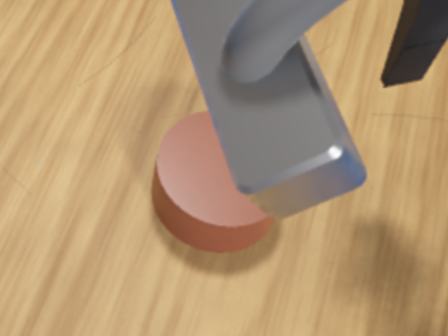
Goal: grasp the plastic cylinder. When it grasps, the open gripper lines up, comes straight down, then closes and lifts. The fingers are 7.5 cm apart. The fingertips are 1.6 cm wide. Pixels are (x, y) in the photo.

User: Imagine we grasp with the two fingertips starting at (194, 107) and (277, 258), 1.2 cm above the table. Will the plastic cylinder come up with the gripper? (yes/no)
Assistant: yes
